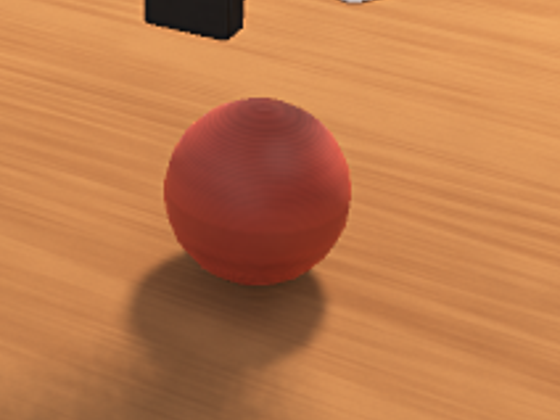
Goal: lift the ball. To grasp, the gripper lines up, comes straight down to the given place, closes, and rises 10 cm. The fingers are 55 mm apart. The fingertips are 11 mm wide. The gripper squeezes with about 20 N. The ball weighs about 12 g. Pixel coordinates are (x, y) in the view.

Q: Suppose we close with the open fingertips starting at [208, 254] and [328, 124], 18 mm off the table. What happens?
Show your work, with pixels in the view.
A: Way in: clear.
The fingers overlap it by 15 mm from their tips.
Width at the pads: 32 mm
Once gripped, the pads press on it about 10° from head-on.
Weight: about 12 g
Center of mass: [257, 191], 2 mm horizontally from the middle of where it's gripped
The pads can hold that.
Answer: It's held firmly, and lifts cleanly.
